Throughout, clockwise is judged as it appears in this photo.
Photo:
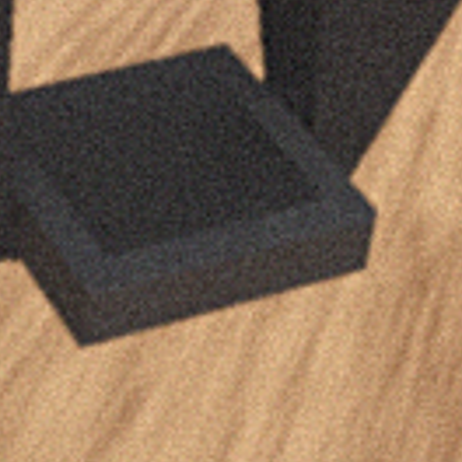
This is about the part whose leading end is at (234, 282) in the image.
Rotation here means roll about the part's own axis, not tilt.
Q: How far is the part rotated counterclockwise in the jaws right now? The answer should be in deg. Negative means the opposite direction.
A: +3.2

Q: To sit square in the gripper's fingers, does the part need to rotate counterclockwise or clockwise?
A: Clockwise
